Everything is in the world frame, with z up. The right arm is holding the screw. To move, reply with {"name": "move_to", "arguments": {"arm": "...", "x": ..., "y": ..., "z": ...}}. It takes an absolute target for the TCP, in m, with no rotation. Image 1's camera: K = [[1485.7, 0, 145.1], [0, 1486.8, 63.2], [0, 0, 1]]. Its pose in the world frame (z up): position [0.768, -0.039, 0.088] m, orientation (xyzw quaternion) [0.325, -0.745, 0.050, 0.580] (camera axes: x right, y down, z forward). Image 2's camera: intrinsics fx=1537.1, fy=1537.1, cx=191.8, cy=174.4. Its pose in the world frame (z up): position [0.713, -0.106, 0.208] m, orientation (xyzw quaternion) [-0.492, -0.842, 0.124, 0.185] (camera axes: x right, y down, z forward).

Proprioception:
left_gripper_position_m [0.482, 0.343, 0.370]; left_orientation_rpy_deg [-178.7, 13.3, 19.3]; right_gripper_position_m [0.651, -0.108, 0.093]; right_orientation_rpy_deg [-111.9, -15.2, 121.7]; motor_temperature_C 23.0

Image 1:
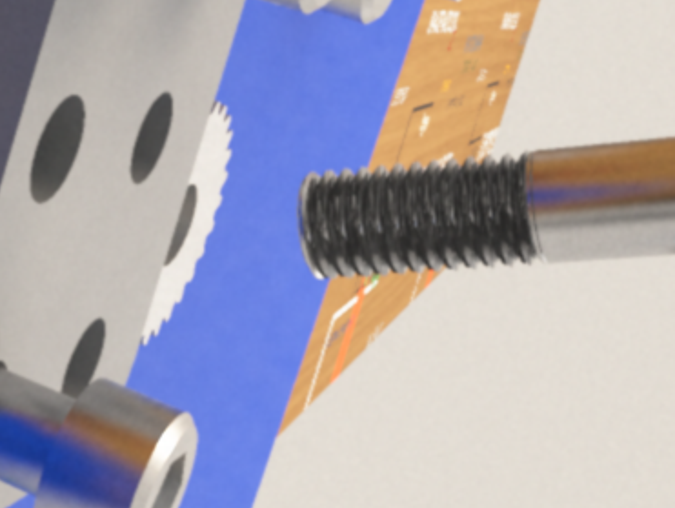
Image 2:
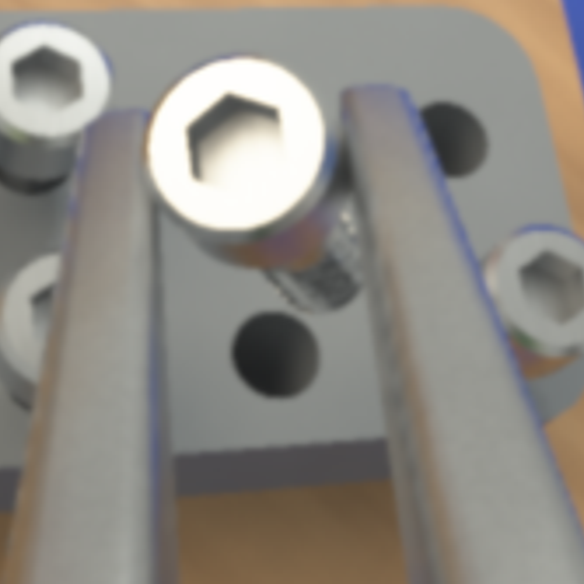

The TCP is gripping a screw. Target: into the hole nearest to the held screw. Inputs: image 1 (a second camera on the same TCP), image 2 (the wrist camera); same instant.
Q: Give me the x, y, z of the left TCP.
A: [0.482, 0.343, 0.370]
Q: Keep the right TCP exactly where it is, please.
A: {"name": "move_to", "arguments": {"arm": "right", "x": 0.651, "y": -0.108, "z": 0.093}}
